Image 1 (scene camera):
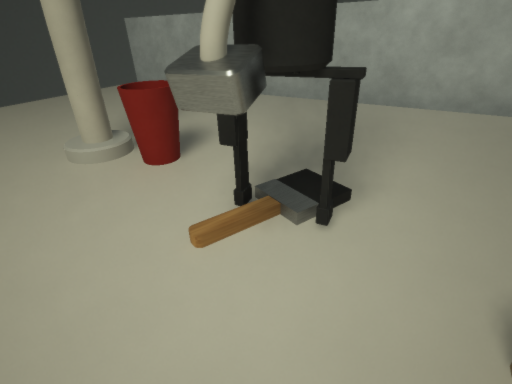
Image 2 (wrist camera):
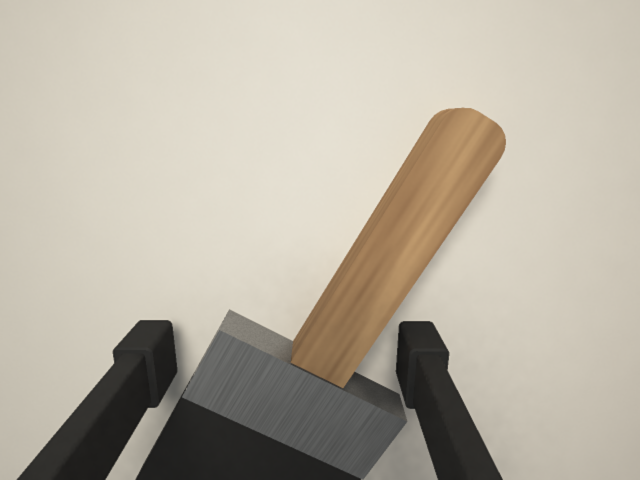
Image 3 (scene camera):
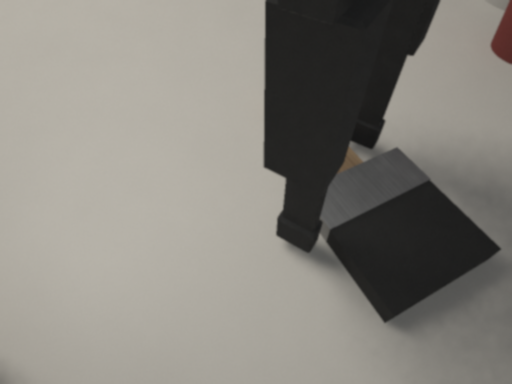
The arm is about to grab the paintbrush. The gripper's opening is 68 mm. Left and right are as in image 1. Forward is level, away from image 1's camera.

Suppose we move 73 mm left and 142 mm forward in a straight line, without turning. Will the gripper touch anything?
Yes.
